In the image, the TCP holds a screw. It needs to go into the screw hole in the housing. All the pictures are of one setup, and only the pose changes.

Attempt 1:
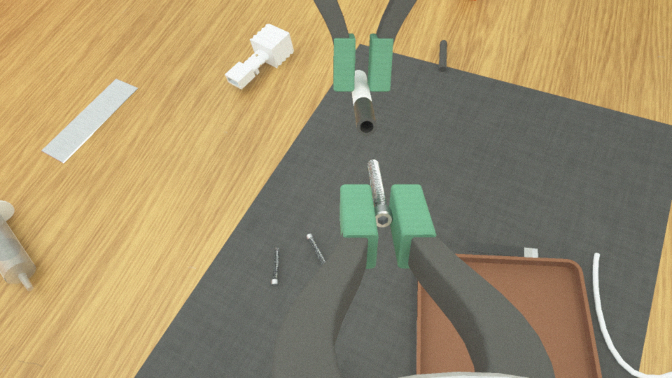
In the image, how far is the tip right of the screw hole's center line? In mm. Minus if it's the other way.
0
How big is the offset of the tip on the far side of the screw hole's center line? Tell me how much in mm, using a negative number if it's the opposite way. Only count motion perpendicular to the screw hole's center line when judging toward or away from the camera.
0
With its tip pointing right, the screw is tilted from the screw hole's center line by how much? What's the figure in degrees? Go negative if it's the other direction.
0

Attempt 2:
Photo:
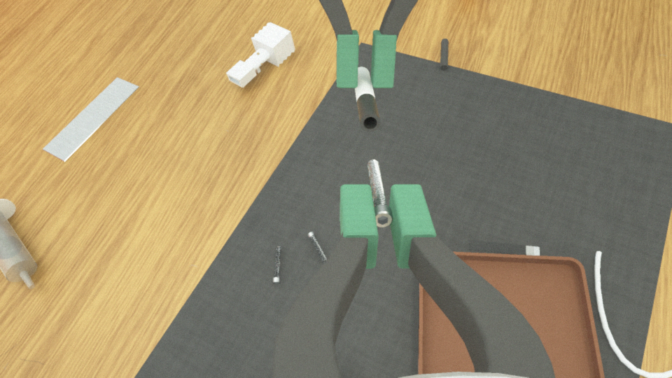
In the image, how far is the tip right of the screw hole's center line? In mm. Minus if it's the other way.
-2
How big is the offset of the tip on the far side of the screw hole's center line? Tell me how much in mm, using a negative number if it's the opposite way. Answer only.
1
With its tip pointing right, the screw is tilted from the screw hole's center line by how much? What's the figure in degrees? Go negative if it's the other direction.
0

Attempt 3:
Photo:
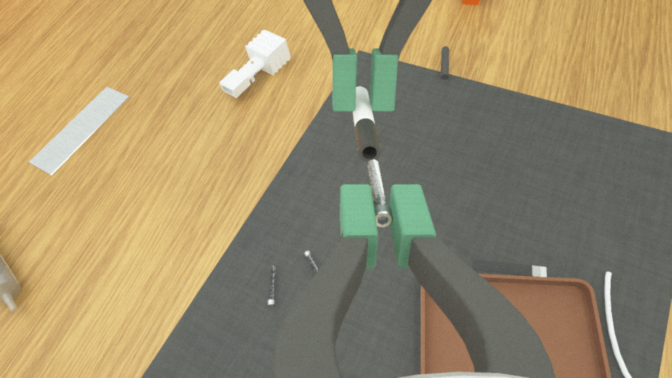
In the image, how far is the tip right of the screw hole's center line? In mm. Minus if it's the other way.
1
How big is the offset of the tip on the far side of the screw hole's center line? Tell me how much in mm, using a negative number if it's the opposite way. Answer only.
0
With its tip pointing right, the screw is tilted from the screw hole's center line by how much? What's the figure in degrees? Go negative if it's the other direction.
0

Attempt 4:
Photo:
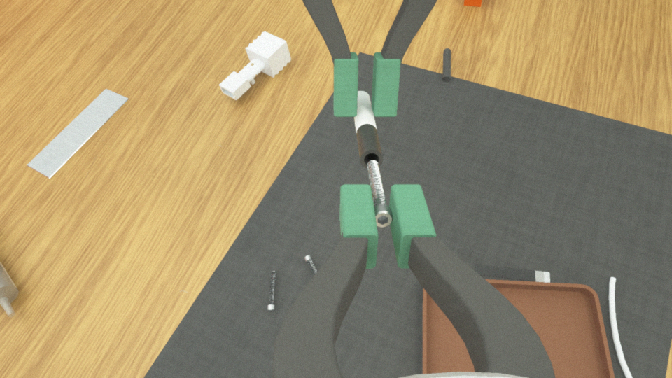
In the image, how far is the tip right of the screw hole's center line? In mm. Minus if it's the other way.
0
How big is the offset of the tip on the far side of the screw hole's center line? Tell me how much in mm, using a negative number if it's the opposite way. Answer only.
0
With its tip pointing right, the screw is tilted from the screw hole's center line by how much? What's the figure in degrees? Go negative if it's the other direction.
0

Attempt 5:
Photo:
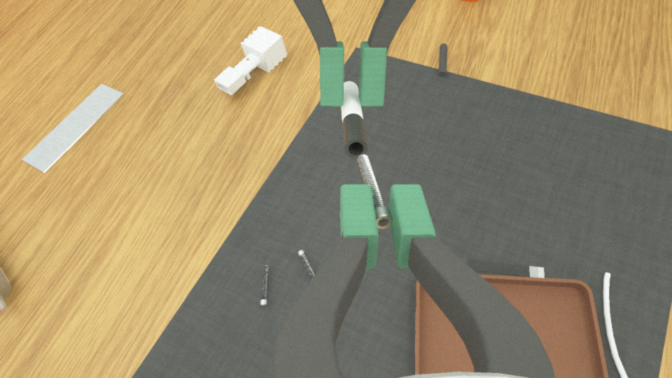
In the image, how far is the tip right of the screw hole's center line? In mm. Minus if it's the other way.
2
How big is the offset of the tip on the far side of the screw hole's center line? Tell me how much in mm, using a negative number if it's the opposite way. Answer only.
2
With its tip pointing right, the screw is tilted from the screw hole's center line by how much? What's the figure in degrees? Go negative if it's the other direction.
-6

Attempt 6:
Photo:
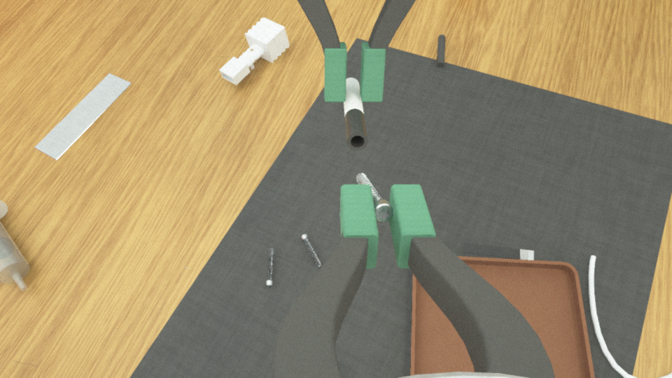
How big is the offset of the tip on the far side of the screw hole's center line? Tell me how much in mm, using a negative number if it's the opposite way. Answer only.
2
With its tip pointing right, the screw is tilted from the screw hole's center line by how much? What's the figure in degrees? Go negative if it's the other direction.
-10

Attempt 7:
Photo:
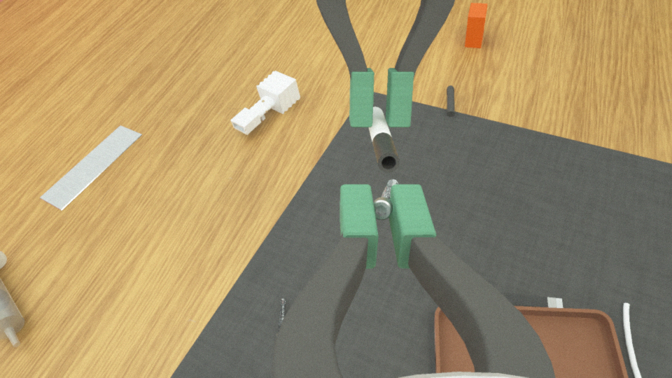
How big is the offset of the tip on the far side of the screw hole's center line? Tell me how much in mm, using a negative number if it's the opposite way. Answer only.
4
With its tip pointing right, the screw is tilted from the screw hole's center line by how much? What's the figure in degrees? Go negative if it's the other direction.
10
